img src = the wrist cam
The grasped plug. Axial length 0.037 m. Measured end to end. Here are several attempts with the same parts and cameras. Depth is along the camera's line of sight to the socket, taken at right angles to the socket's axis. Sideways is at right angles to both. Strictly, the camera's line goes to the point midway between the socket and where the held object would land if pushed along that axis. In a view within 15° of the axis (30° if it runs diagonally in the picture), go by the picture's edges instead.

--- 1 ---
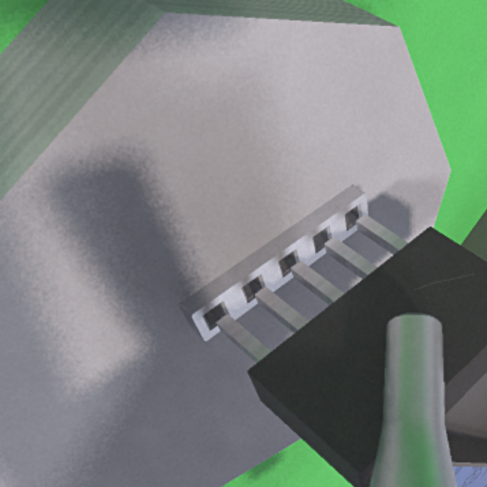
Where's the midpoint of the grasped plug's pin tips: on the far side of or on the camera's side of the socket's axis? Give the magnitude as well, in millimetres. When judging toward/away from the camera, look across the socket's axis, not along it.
0 mm

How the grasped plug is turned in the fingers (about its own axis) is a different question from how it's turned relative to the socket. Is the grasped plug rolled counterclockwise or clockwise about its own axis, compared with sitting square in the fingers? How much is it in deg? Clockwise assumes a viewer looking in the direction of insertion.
0°

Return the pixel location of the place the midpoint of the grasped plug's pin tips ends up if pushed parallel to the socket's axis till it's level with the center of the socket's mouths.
(289, 263)

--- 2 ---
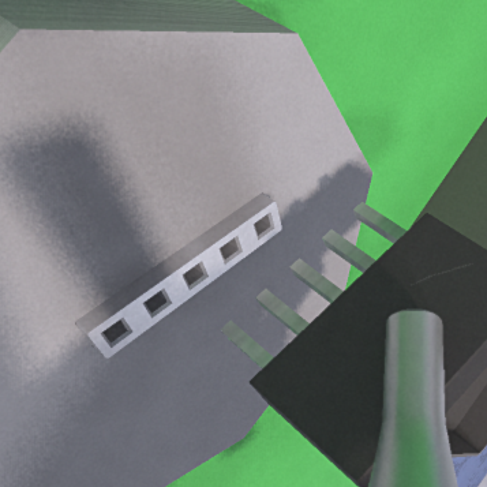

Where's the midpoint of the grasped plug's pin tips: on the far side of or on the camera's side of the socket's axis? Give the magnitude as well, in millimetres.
4 mm to the far side

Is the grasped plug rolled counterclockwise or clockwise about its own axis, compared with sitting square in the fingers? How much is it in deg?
9° counterclockwise

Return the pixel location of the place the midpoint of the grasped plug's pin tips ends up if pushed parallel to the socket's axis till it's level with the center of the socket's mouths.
(249, 233)

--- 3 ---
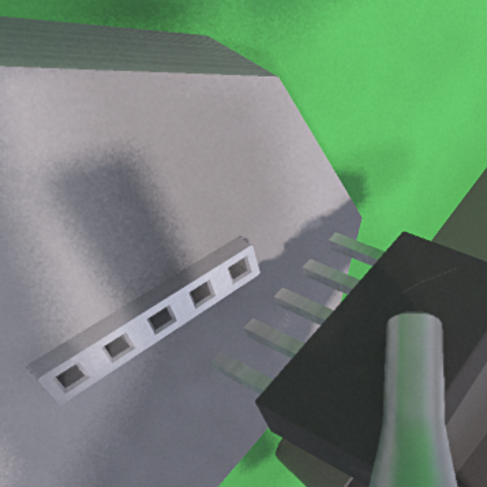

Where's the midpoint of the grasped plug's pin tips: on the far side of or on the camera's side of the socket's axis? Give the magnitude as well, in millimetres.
7 mm to the far side

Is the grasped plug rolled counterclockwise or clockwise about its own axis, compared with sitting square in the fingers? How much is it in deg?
0°

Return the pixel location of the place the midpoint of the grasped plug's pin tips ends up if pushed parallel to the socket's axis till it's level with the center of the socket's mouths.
(247, 270)

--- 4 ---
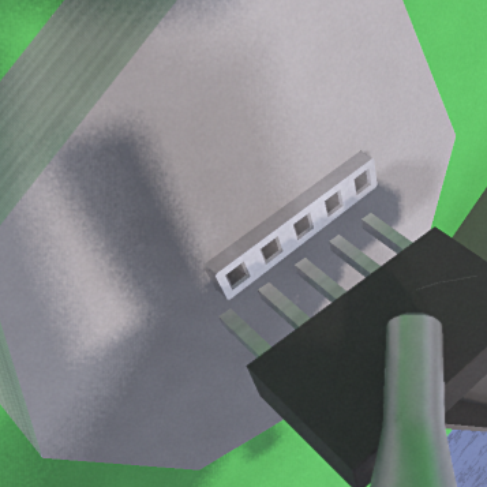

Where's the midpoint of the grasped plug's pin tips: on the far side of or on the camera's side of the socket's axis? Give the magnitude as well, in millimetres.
5 mm to the camera's side

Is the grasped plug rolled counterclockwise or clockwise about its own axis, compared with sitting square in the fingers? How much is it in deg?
0°

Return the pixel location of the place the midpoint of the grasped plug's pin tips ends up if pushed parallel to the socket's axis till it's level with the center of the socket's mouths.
(270, 242)

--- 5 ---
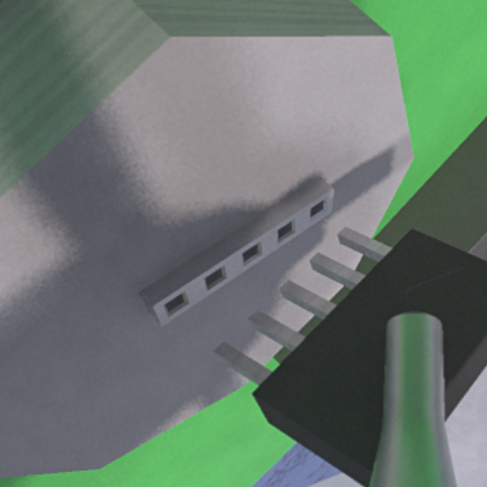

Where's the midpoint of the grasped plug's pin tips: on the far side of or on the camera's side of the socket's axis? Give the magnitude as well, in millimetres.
0 mm

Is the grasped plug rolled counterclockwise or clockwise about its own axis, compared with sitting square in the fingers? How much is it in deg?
1° counterclockwise

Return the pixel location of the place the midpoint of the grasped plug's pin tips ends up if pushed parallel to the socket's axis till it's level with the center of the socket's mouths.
(251, 254)

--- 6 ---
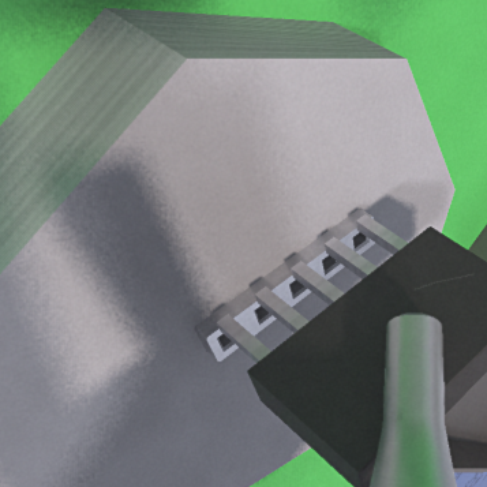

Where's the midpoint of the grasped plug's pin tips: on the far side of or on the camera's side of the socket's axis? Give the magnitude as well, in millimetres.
4 mm to the camera's side

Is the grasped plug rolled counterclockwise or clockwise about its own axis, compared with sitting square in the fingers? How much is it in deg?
0°

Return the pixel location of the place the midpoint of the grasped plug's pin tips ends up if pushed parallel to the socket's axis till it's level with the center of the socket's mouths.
(295, 267)

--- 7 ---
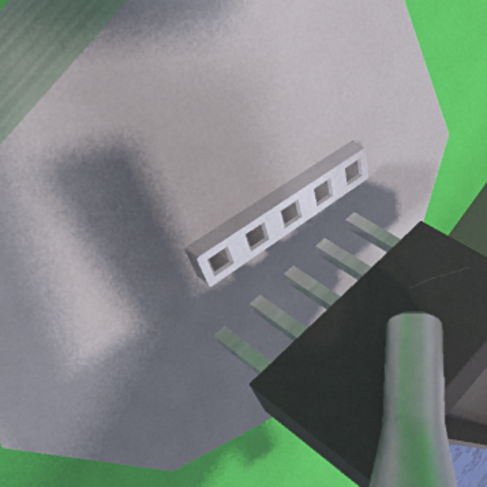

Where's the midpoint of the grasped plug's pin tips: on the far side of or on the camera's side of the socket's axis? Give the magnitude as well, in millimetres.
2 mm to the camera's side

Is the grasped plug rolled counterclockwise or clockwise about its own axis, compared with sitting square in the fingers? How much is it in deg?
3° counterclockwise

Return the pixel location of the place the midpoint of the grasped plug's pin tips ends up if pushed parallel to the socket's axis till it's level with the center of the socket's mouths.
(257, 248)

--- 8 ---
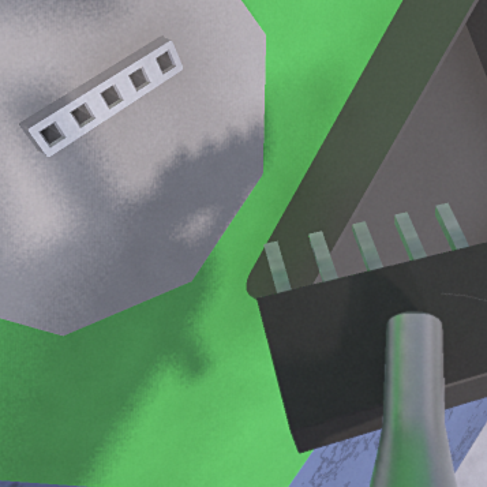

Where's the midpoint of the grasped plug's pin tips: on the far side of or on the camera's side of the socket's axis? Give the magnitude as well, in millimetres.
2 mm to the camera's side

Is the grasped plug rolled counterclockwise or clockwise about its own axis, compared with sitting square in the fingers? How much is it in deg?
1° clockwise

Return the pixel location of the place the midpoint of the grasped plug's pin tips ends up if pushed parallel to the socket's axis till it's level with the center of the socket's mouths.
(107, 86)
